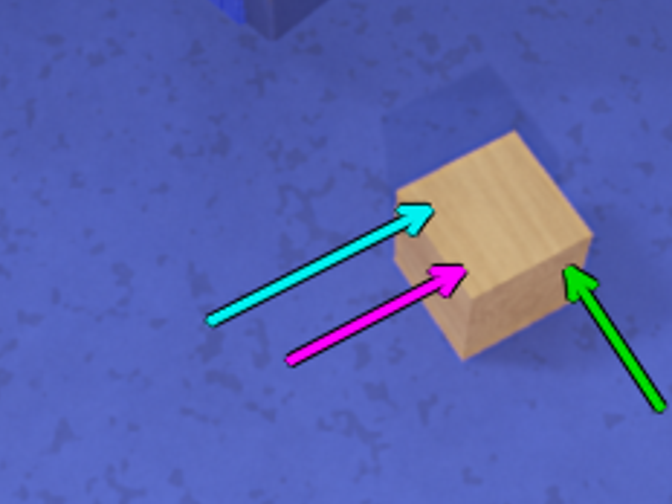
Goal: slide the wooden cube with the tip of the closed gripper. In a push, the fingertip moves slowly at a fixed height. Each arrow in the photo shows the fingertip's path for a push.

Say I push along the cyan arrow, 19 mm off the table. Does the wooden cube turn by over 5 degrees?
Yes
